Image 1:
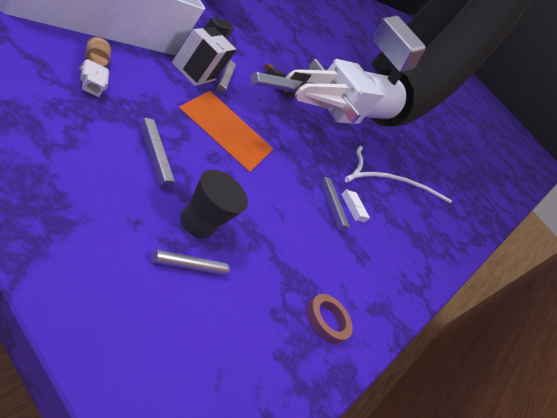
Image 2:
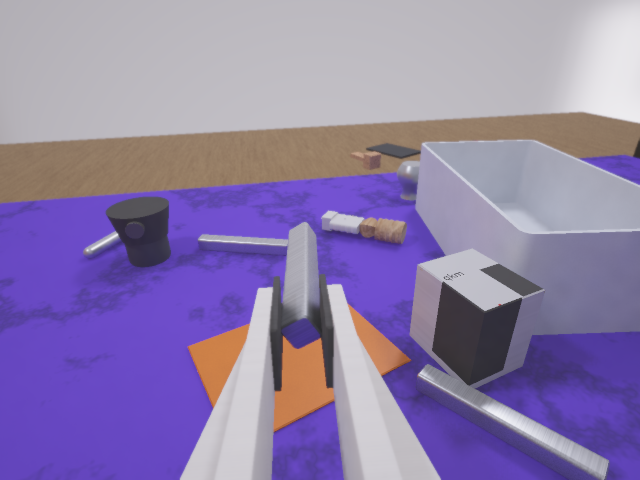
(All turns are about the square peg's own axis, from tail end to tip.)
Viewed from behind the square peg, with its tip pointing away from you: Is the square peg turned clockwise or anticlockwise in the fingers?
Anticlockwise
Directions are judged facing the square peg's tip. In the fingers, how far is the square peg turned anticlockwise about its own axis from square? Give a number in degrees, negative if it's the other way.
-31.1
